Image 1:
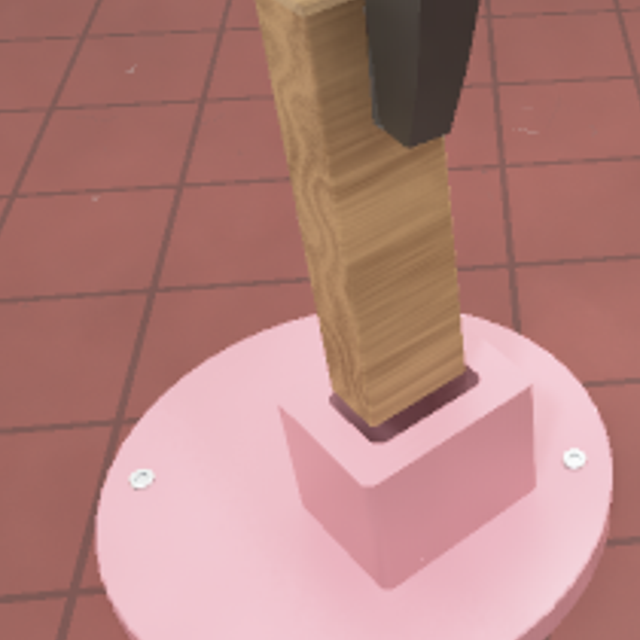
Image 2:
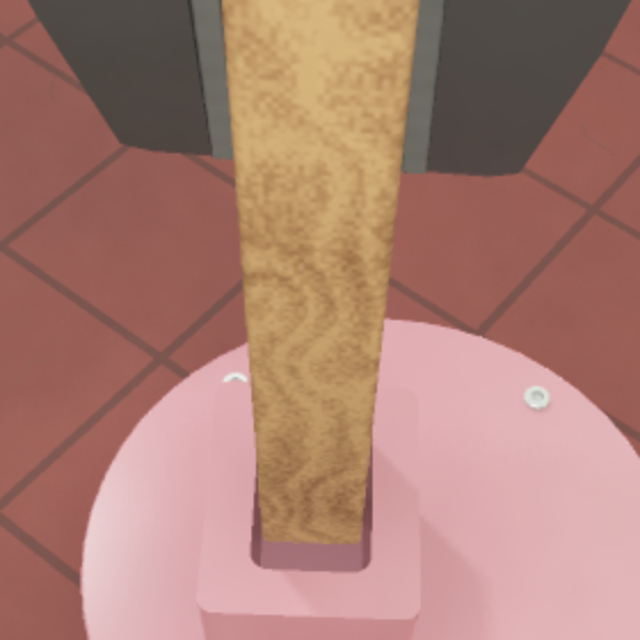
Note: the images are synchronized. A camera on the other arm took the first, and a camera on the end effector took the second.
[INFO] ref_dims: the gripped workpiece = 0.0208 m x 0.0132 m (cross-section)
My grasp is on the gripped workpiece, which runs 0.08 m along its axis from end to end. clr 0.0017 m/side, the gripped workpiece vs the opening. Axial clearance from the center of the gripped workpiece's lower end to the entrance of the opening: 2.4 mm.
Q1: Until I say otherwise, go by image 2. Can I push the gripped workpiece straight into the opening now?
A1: Yes. It's lined up and straight, so push it straight in.
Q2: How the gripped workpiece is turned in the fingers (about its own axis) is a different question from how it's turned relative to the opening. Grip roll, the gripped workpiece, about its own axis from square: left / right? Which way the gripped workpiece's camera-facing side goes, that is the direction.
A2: Right
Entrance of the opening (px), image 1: x=405, y=388
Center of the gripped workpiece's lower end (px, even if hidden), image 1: x=399, y=382
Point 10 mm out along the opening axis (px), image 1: x=399, y=349
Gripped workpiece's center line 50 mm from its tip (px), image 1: x=366, y=152
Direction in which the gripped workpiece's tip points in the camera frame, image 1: [-0.01, 0.76, 0.65]
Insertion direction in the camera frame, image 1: [-0.01, 0.76, 0.64]
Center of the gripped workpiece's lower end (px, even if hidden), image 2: x=313, y=479
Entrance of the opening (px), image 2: x=313, y=493
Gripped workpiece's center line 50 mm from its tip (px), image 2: x=319, y=205
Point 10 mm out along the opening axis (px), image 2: x=314, y=455
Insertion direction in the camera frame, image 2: [-0.04, 0.44, 0.90]
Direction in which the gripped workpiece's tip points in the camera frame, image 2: [-0.04, 0.44, 0.90]
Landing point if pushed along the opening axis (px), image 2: x=313, y=488
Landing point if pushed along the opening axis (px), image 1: x=401, y=391
